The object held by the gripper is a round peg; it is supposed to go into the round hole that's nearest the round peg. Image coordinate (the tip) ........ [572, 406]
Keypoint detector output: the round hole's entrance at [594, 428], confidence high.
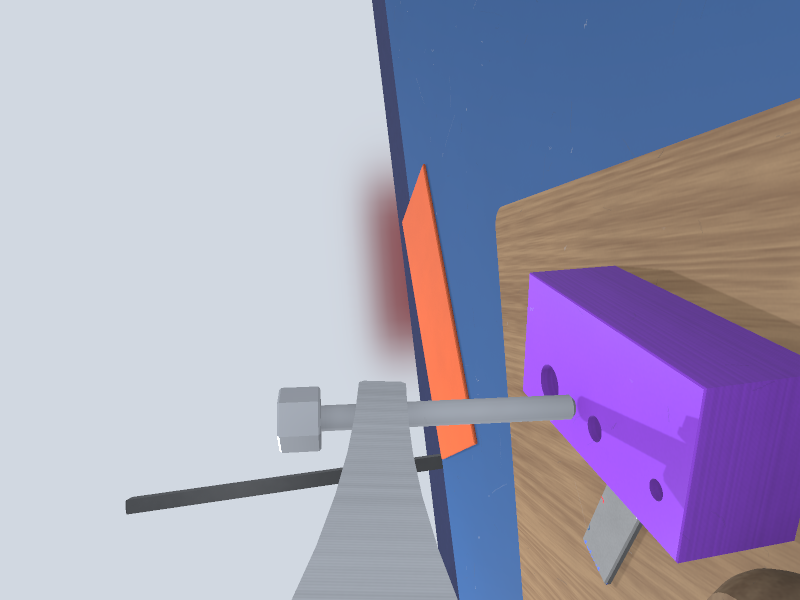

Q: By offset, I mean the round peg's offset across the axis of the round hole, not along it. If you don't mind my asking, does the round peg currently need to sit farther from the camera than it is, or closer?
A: closer

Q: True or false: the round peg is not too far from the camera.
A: False

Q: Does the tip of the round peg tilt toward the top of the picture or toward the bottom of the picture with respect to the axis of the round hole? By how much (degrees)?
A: 5° down

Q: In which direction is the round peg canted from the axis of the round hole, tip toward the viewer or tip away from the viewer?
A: Toward
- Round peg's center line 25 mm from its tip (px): [478, 411]
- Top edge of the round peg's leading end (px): [571, 398]
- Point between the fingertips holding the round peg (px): [381, 404]
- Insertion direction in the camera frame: [0.98, -0.08, 0.20]
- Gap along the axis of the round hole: 1.8 mm
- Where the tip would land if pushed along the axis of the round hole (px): [578, 406]
